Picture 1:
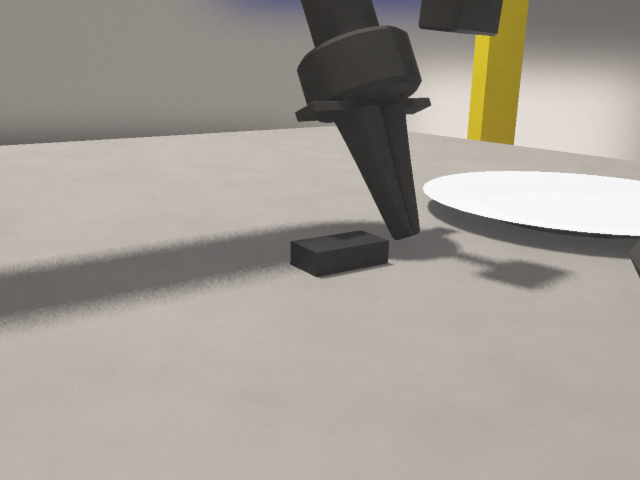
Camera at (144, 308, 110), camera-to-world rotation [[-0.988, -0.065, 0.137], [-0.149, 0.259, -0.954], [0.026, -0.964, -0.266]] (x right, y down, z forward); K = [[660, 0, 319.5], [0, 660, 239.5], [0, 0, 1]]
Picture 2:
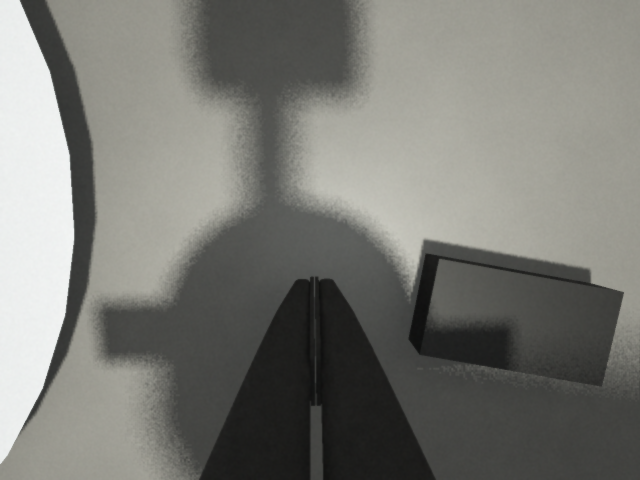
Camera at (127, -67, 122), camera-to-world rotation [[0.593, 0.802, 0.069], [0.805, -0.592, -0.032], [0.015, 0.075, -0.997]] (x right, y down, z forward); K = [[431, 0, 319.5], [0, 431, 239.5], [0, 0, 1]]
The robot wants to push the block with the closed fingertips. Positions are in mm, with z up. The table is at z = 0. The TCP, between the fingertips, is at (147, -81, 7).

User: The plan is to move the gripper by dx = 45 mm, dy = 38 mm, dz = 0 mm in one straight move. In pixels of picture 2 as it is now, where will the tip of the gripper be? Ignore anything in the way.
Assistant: (524, 345)

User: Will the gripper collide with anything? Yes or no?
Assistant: Yes
